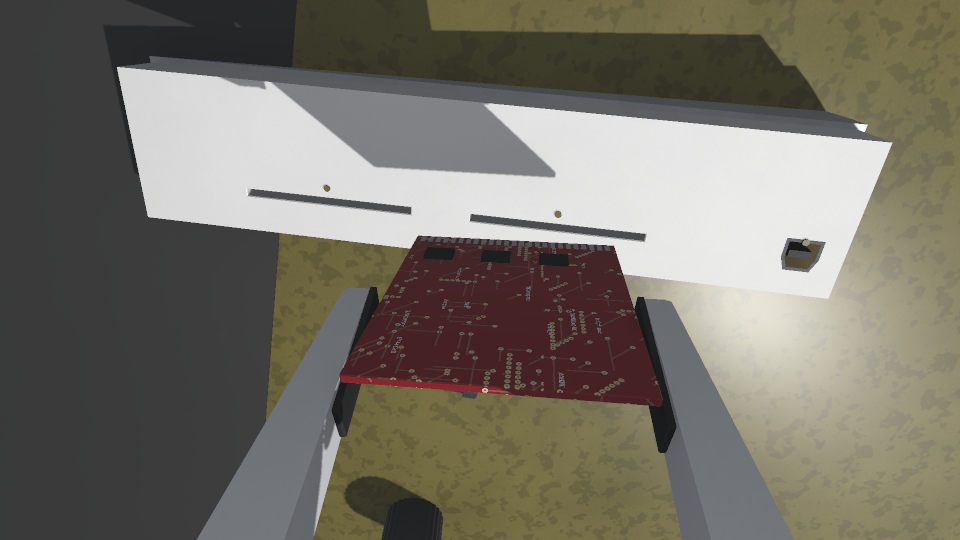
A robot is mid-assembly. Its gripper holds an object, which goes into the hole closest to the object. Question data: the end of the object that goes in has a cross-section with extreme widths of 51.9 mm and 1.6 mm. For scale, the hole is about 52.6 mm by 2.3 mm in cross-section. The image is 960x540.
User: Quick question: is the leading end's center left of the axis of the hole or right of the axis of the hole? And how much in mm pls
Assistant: Left, 11.4 mm
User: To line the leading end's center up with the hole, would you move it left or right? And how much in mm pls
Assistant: Right, 11.4 mm
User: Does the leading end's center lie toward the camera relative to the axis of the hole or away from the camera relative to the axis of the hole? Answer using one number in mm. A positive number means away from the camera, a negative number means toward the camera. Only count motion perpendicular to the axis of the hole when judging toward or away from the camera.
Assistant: -2.7
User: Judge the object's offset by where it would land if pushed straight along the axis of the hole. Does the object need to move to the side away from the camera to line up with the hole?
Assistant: Yes
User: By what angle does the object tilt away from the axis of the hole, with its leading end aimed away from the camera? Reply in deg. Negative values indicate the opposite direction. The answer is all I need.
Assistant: 0.4
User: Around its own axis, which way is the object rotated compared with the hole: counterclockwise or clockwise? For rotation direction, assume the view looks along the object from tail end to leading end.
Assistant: Counterclockwise
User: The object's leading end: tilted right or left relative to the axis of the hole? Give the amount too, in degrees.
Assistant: Left, 1.1 degrees
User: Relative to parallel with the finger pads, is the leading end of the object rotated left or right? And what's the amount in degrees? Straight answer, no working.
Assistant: Right, 2.6 degrees
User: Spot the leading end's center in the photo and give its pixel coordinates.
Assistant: [514, 243]
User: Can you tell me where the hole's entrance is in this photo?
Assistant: [556, 227]
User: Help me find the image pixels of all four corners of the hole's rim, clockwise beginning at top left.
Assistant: [470, 214], [645, 234], [644, 241], [469, 221]
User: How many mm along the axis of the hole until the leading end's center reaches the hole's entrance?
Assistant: 20.9 mm
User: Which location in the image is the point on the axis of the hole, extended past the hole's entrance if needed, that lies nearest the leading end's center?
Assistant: [556, 255]
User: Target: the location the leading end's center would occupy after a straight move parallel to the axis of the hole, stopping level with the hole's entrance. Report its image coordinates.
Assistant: [518, 216]
